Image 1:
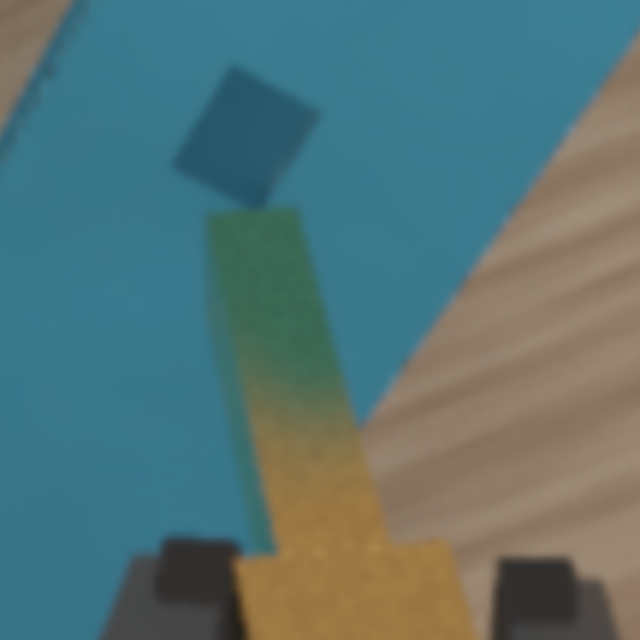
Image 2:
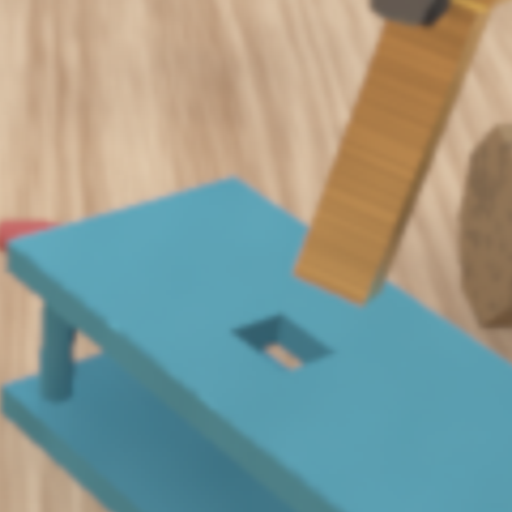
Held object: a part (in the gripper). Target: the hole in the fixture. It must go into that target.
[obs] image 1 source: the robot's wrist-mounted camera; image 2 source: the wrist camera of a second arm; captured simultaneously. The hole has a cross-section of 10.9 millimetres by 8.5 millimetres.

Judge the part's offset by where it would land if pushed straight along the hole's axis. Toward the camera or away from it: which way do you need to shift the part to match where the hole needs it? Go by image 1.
Toward
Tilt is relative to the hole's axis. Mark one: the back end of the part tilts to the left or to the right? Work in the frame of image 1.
right
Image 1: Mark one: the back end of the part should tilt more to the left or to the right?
left
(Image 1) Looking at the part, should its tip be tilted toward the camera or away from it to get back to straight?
away
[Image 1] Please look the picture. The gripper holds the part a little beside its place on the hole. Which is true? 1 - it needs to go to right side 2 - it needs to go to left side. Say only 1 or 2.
2
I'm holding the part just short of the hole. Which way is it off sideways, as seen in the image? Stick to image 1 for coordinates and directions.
Right.
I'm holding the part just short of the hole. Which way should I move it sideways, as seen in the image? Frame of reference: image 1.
Left.
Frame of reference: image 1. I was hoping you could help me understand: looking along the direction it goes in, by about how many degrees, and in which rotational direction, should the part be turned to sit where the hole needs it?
27° clockwise
